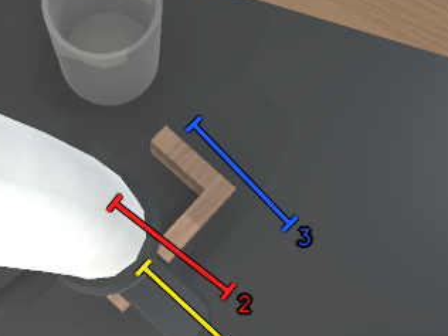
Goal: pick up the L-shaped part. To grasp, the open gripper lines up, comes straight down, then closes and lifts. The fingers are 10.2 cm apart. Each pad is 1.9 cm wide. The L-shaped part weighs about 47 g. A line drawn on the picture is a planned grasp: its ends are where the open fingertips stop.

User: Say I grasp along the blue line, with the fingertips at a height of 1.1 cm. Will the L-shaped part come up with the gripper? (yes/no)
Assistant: no
